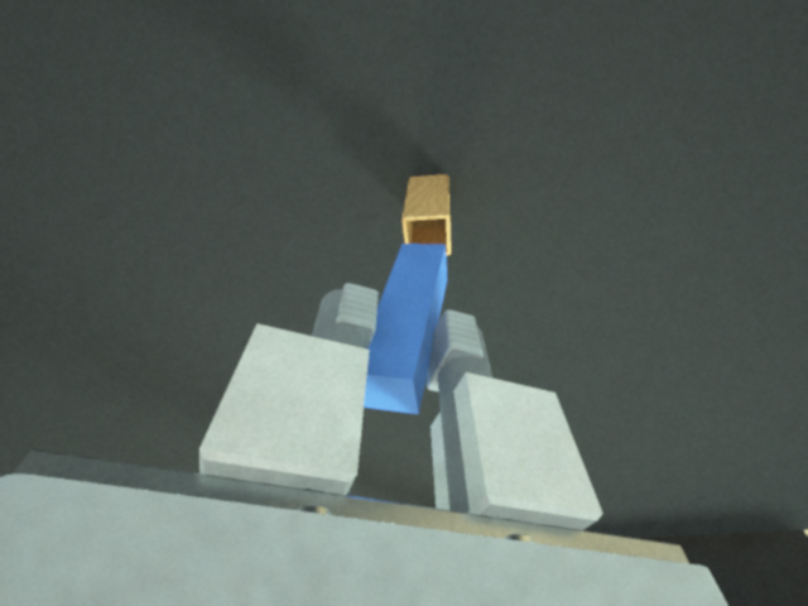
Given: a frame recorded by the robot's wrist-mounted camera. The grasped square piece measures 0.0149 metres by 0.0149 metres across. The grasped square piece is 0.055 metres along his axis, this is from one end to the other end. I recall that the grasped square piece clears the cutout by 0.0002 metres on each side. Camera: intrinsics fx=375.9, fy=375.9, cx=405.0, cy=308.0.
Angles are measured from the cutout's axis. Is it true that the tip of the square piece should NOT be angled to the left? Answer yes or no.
no

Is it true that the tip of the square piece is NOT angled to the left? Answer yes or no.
yes

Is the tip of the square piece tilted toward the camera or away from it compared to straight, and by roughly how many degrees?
Toward the camera, 4°

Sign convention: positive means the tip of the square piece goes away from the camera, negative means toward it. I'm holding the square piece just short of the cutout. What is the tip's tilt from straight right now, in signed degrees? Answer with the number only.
-4

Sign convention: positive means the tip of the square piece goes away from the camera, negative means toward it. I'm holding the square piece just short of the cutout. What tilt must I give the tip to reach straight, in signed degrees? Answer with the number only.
4

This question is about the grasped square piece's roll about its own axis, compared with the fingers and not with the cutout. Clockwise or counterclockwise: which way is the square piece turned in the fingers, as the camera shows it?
counterclockwise

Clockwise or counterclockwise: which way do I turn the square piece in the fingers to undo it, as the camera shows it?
clockwise
